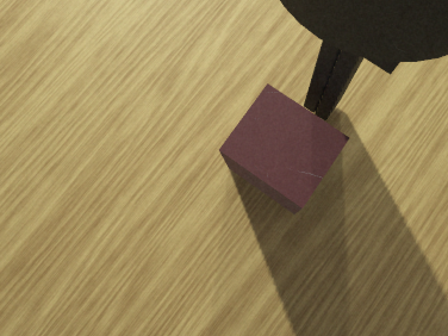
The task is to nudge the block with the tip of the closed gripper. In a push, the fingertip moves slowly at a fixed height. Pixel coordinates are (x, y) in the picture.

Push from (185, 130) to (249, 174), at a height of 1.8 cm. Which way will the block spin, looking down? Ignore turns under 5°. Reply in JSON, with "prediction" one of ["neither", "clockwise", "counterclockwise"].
{"prediction": "counterclockwise"}
